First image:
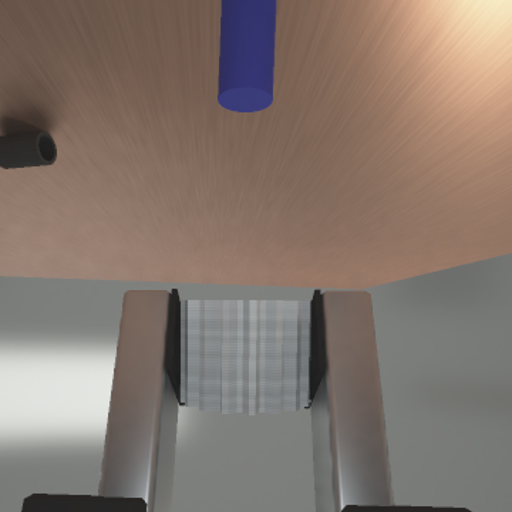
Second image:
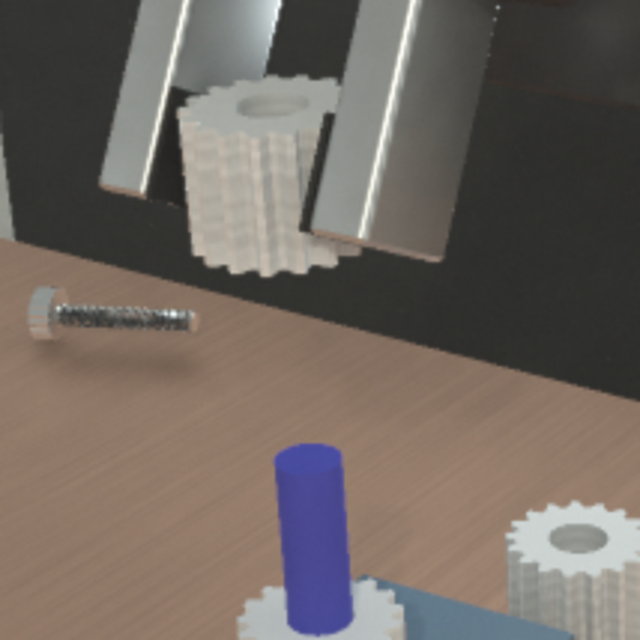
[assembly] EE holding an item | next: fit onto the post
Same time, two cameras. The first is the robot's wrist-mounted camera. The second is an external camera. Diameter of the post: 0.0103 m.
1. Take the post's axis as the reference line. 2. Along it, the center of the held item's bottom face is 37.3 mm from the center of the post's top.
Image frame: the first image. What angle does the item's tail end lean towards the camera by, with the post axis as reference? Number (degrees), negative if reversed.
-3
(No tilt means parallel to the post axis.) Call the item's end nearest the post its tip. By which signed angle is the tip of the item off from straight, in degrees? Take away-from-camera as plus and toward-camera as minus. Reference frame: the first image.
-3°
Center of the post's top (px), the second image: [308, 458]
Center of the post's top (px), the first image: [245, 100]
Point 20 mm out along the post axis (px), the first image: [241, 207]
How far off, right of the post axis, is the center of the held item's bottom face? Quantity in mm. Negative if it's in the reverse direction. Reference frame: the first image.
+1.6
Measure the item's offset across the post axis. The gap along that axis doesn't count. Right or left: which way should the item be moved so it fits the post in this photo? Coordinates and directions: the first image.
left
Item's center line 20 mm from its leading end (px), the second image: [271, 105]
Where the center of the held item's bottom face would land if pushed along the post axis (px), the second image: [301, 472]
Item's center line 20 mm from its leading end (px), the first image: [244, 400]
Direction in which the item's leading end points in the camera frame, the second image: [0.07, 0.93, 0.35]
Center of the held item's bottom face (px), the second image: [282, 237]
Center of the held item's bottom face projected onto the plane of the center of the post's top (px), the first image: [253, 109]
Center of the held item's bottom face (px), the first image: [245, 300]
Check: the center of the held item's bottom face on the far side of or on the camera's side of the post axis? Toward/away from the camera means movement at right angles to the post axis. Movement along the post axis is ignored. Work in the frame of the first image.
Far side
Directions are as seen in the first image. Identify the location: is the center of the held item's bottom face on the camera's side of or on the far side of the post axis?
Far side
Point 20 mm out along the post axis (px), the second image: [298, 337]
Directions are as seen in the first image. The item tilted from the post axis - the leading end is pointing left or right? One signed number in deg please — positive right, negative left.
-2
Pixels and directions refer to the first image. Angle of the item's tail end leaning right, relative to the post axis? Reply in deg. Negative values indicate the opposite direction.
+2
